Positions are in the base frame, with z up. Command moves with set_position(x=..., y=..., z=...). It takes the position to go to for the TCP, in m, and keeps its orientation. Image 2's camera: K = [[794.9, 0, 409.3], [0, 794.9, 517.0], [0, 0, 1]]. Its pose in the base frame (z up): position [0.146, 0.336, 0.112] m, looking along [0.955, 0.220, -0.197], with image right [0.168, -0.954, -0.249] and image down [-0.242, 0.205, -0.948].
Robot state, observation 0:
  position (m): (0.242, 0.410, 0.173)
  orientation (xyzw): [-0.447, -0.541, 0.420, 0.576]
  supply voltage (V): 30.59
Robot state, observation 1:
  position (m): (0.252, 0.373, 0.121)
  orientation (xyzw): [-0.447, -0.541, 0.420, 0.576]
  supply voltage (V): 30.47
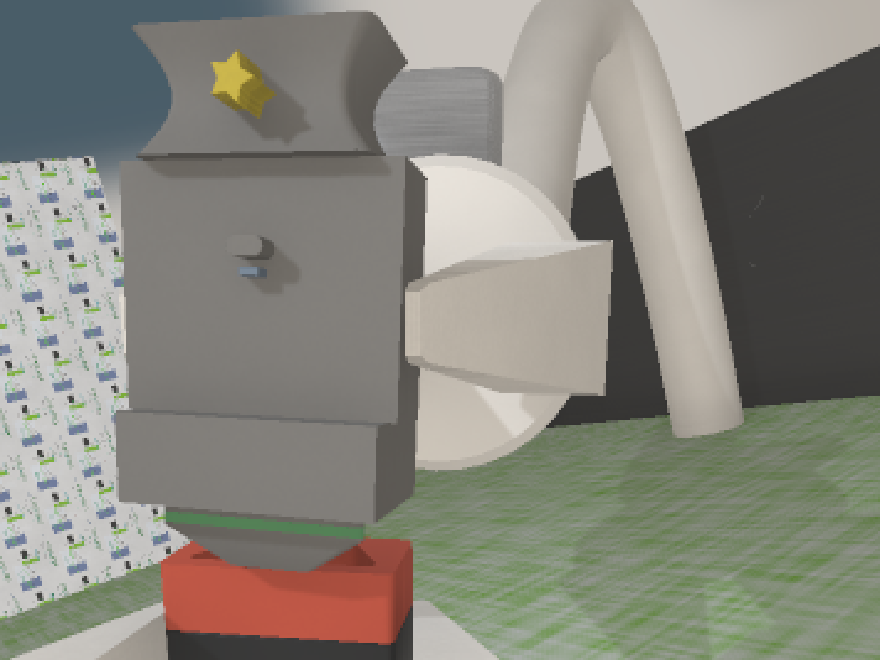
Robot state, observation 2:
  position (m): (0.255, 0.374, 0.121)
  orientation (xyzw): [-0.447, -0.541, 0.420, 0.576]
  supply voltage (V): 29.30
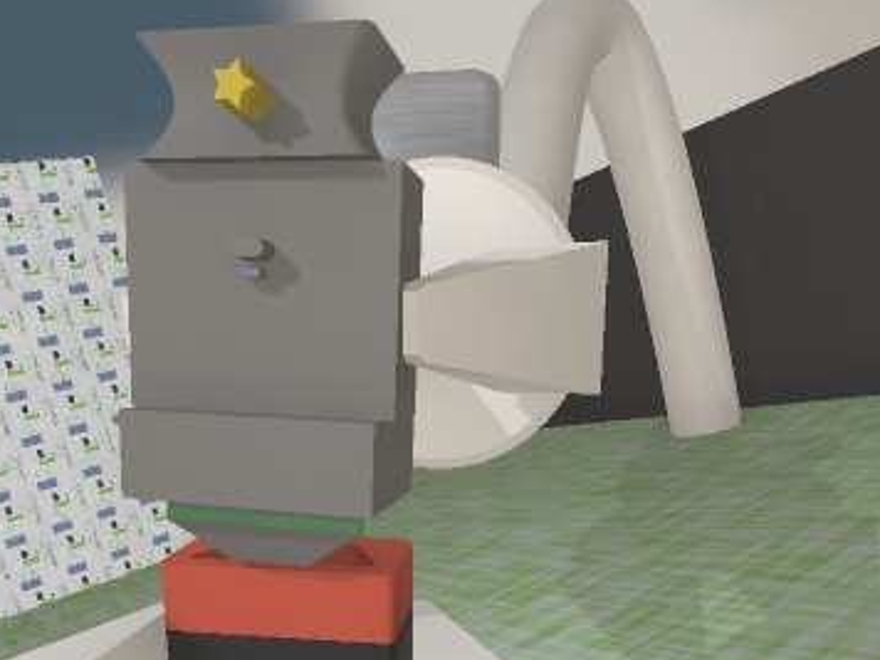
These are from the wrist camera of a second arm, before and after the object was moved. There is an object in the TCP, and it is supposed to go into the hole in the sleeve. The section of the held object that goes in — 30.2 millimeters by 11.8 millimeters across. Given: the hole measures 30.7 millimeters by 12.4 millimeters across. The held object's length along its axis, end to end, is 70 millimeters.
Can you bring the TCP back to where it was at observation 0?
set_position(x=0.242, y=0.410, z=0.173)
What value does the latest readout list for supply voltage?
29.30 V
